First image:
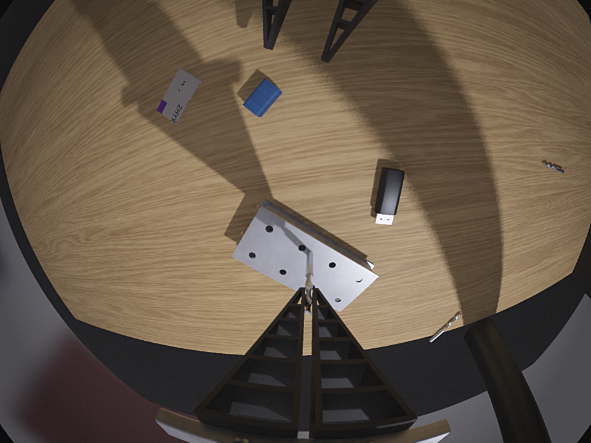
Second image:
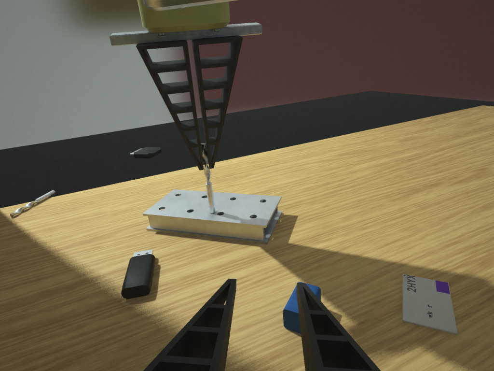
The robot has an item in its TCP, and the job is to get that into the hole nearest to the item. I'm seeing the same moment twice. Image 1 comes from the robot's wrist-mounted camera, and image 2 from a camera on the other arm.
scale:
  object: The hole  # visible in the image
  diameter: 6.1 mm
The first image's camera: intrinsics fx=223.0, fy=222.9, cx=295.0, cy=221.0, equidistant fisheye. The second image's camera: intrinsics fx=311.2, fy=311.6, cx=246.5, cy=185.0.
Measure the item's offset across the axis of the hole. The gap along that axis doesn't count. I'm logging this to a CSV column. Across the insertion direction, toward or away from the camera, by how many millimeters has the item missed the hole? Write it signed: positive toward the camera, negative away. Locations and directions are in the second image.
-5
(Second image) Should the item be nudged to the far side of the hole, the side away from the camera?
No
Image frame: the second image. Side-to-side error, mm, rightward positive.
-7 mm
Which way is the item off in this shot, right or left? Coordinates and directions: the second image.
It's off to the left.
